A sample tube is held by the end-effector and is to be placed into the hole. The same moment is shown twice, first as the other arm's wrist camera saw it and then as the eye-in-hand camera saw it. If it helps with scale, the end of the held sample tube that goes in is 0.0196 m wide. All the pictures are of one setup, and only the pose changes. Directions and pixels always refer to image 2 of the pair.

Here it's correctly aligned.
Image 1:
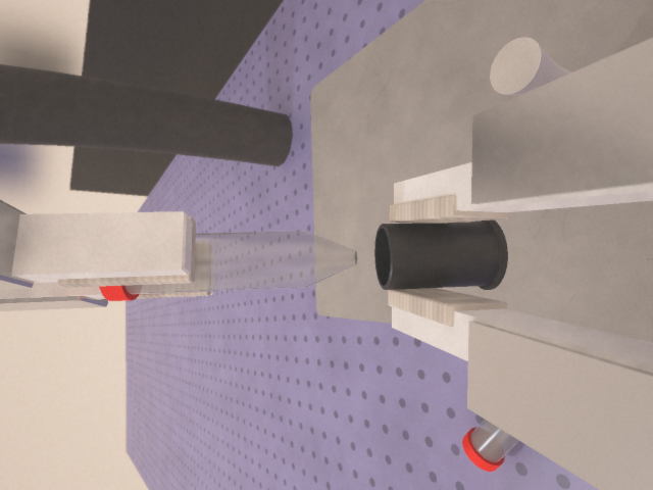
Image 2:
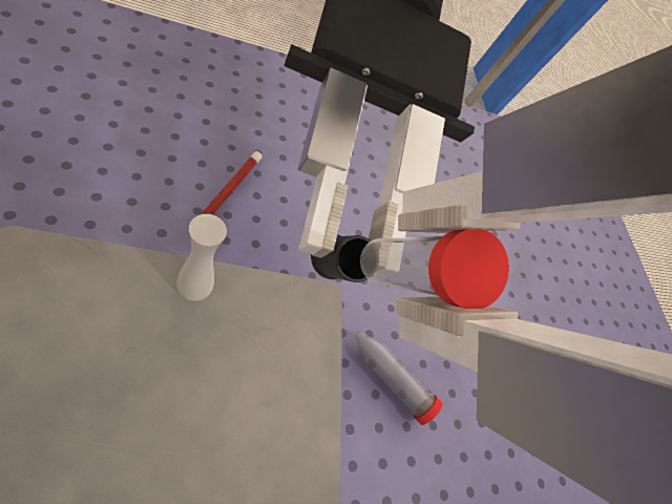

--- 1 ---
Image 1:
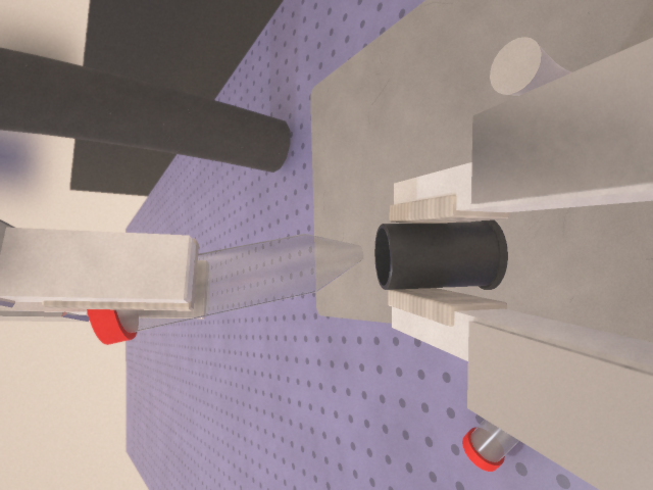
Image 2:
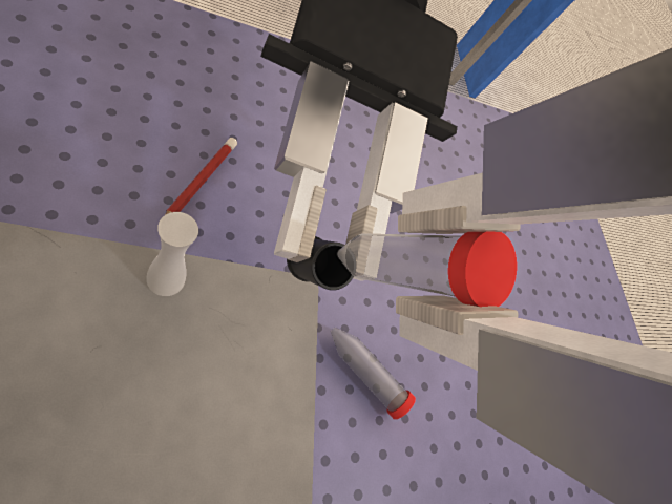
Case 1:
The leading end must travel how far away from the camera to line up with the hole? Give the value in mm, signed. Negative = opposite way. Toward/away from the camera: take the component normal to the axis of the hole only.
1.7
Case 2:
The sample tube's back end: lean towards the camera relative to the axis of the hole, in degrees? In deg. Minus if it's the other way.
-10
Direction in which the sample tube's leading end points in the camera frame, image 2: [-0.53, -0.05, 0.84]
